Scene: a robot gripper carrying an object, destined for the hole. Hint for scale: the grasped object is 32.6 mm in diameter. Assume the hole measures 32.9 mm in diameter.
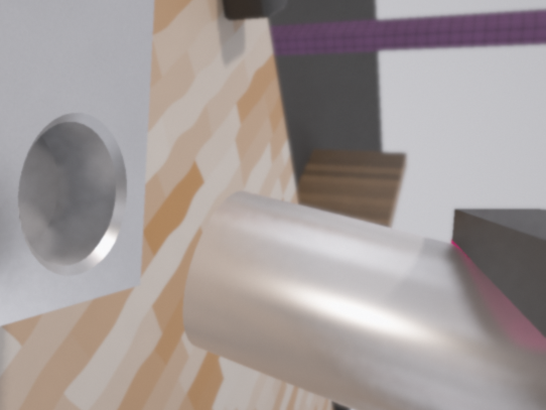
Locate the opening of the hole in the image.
[79, 194]
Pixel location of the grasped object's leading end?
[225, 268]
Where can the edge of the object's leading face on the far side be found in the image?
[253, 268]
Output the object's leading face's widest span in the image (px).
163
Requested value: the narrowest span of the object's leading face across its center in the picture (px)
61
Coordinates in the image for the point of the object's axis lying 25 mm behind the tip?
[345, 308]
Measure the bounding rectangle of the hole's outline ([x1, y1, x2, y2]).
[25, 121, 122, 266]
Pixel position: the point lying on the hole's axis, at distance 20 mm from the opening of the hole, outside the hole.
[154, 201]
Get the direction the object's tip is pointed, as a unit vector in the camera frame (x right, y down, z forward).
[-0.88, -0.24, 0.41]
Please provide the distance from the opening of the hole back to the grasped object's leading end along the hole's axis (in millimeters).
37
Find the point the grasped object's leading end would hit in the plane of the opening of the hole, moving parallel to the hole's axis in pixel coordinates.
[80, 248]
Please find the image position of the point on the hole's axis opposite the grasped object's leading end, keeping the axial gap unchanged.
[227, 207]
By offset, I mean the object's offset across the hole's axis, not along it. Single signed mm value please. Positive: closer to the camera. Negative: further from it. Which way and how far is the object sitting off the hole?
-3
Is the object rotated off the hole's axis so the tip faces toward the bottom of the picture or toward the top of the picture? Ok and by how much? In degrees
9° up
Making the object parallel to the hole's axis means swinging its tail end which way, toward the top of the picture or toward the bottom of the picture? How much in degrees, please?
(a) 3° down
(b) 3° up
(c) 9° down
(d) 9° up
d
